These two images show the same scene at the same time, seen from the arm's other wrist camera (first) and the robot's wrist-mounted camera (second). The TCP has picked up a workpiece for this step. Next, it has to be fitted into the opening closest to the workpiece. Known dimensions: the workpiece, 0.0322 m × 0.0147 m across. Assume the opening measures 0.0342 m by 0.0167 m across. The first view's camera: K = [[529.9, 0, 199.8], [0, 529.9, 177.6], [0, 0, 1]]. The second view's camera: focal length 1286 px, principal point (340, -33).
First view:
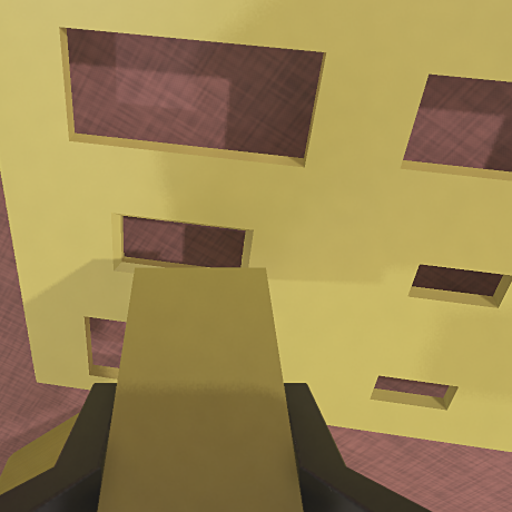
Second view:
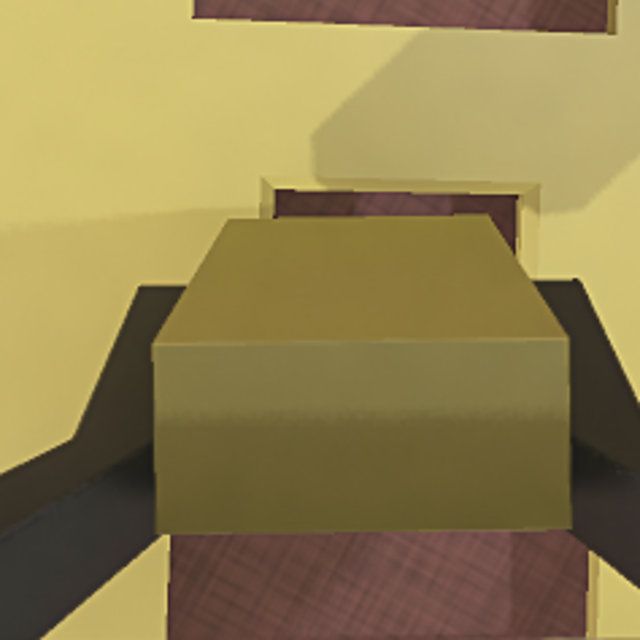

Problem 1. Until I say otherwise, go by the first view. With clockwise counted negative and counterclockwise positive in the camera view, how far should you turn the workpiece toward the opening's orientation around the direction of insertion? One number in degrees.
-3°

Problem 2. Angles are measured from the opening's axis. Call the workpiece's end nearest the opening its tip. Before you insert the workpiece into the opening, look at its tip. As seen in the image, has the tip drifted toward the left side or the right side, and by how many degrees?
The left side, 7 degrees

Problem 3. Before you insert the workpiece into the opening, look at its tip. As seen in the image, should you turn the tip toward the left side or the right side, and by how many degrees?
The right side, 7 degrees

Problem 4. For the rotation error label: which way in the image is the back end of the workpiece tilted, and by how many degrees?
Right, 7°

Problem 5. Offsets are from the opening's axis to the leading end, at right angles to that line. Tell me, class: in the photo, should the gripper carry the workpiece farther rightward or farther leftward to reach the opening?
It should carry it farther leftward.

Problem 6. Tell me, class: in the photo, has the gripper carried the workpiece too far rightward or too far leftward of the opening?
It has carried it too far rightward.
